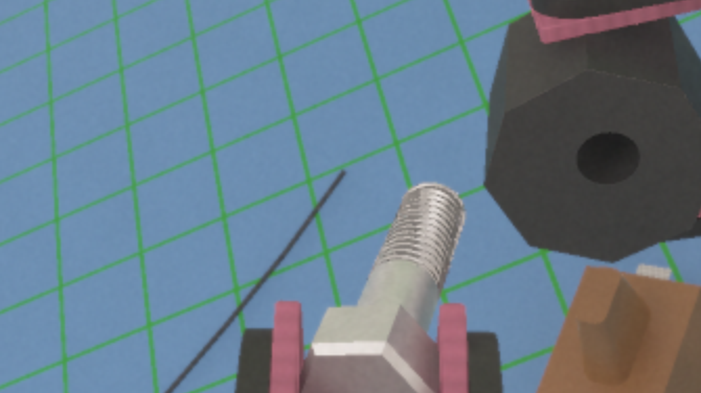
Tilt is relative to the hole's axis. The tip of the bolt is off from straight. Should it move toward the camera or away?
toward
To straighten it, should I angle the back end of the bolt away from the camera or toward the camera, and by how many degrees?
Away from the camera, 6.3 degrees
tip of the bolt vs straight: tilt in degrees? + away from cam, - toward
+6.3°
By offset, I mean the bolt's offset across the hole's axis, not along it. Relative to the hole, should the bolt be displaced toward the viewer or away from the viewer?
Away from the viewer
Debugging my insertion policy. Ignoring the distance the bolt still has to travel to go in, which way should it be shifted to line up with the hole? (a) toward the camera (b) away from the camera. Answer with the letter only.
b
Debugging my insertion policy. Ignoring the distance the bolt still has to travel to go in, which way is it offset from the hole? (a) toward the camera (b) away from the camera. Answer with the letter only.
a
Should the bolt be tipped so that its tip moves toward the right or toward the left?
Its tip should move toward the left.
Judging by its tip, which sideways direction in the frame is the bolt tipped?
Right
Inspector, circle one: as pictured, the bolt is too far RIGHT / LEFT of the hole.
Left
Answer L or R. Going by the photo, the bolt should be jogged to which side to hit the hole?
R
